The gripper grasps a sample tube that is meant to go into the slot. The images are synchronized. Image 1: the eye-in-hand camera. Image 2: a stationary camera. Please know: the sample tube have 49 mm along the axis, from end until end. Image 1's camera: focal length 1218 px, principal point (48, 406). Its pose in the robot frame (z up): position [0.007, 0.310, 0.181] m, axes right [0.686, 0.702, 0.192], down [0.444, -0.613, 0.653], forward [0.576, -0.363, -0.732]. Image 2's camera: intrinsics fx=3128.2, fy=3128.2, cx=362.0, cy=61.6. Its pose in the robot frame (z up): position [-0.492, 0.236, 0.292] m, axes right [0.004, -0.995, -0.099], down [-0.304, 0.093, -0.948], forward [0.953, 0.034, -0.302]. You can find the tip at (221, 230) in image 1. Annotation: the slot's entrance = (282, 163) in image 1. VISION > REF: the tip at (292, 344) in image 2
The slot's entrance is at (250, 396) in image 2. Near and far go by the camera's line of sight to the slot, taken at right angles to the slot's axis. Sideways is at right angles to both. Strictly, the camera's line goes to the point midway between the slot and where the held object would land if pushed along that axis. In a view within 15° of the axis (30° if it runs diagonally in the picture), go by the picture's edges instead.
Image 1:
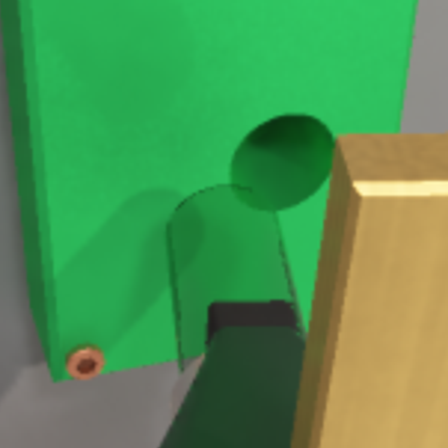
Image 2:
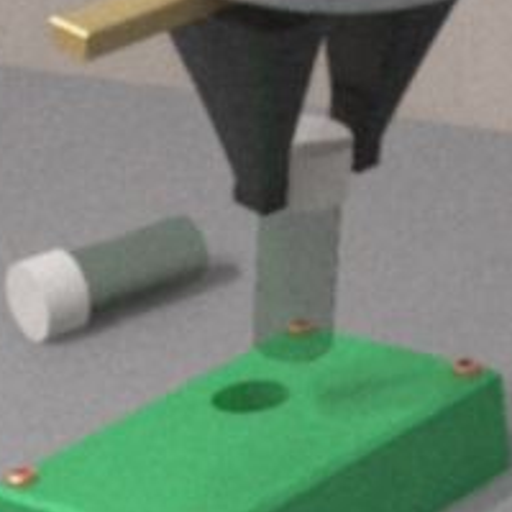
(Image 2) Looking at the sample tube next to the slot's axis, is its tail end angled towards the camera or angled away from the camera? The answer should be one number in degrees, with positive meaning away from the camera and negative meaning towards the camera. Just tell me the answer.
-8
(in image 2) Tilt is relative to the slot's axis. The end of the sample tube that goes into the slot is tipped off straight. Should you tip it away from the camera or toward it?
toward
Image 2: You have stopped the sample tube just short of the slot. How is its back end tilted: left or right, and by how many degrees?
Right, 8°
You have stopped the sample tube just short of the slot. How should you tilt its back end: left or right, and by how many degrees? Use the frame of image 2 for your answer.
Left, 8°
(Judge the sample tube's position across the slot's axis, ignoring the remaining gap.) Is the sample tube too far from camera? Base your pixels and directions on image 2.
No
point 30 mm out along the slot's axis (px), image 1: (355, 274)
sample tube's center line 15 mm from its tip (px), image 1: (232, 293)
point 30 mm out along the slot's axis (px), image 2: (235, 266)
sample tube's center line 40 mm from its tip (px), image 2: (301, 175)
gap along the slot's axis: 15.0 mm
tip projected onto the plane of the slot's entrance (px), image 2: (300, 410)
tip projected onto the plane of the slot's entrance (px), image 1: (193, 177)
